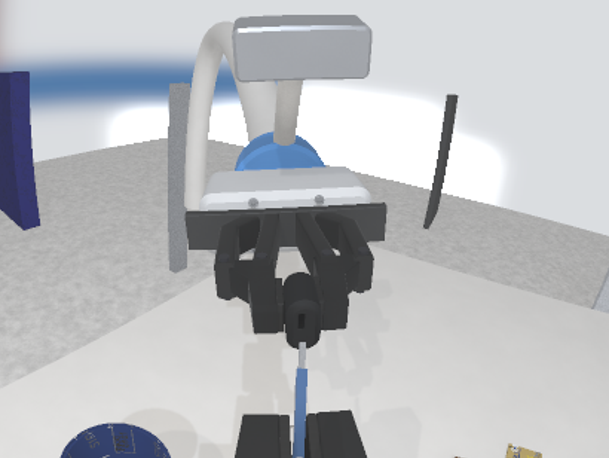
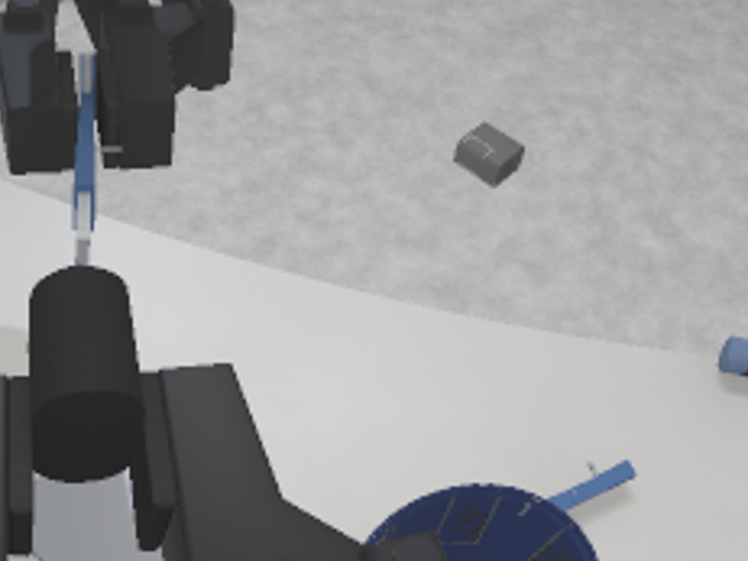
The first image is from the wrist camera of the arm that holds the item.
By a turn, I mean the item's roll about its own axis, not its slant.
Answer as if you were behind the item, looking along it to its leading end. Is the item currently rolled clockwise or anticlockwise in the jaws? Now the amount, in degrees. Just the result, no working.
0°
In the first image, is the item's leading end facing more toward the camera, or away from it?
away
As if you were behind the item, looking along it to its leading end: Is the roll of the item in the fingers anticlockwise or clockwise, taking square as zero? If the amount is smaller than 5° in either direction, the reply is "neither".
neither
